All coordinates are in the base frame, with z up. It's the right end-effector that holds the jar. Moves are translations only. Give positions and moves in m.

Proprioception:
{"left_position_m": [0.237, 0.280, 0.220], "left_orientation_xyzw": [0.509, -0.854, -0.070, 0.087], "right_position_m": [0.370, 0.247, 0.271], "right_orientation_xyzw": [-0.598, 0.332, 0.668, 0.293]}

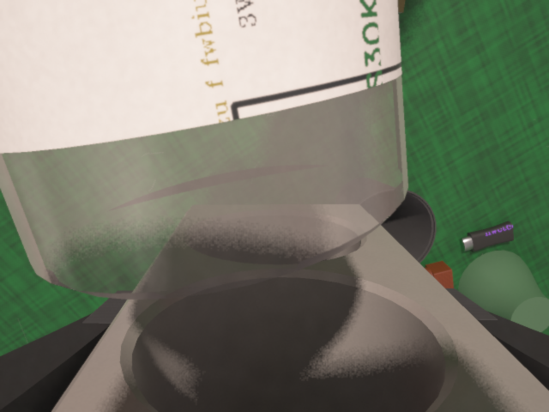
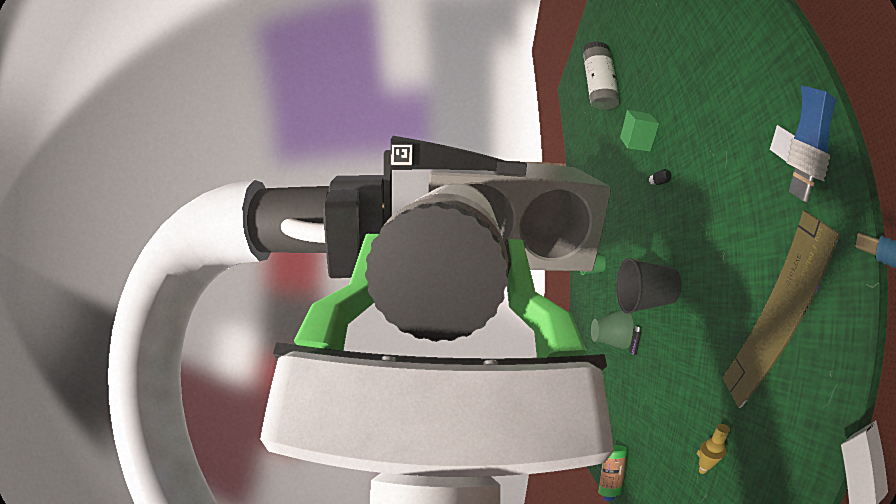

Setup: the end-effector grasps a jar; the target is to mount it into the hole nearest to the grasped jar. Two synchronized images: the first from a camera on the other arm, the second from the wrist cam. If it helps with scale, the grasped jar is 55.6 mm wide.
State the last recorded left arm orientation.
[0.509, -0.854, -0.070, 0.087]
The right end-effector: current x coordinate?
0.370
